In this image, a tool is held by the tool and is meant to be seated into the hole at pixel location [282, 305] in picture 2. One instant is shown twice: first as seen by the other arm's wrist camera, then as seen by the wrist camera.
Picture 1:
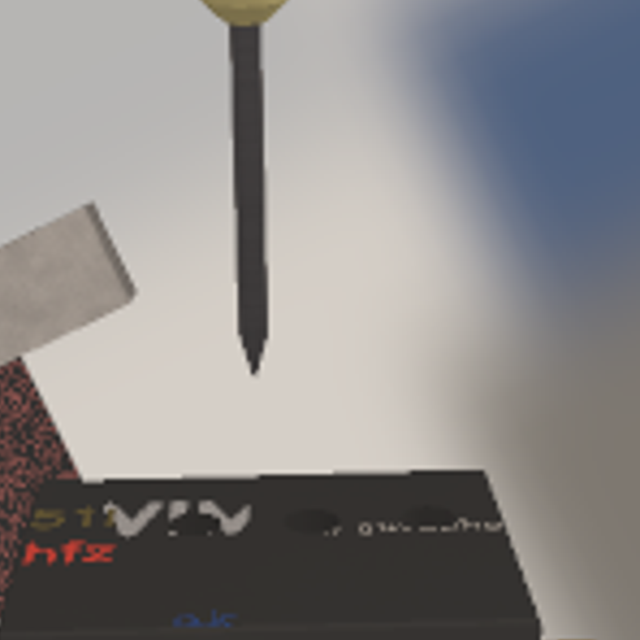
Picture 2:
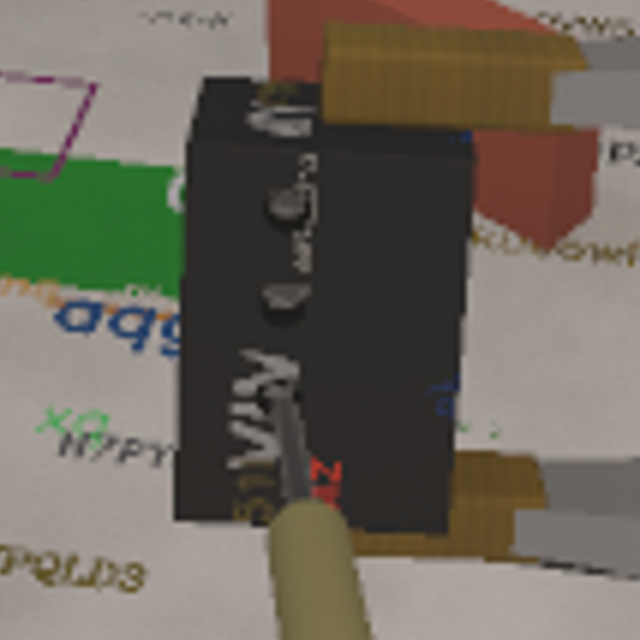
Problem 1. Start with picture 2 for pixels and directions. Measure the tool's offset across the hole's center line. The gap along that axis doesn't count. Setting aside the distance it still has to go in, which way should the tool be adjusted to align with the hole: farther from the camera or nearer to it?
Nearer

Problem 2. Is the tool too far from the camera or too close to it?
Too far from the camera, by 4.5 mm.

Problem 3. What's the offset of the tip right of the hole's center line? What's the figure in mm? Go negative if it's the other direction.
0.7

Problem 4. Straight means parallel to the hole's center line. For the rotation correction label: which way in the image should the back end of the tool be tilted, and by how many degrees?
Left, 5°

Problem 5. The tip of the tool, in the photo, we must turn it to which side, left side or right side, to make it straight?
right

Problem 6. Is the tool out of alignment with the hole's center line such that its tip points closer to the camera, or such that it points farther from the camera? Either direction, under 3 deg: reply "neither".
neither

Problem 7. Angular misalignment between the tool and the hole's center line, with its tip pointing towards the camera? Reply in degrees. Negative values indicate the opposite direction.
-1
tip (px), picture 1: (254, 375)
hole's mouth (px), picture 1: (311, 520)
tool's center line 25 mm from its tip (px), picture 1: (247, 89)
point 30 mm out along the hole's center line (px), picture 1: (303, 186)
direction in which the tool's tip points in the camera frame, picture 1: [0.03, 0.93, 0.35]
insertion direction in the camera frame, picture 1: [0.04, 0.96, 0.26]
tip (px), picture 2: (282, 396)
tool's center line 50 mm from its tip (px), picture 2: (325, 637)
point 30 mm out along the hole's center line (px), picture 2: (273, 416)
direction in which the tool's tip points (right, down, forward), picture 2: [-0.09, -0.31, 0.95]
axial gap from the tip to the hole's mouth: 13.8 mm
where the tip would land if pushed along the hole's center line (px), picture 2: (286, 347)
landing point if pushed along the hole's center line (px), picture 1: (259, 525)

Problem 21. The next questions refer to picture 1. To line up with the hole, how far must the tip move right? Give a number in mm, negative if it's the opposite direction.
4.5

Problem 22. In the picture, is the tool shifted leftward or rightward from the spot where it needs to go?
It's shifted leftward.
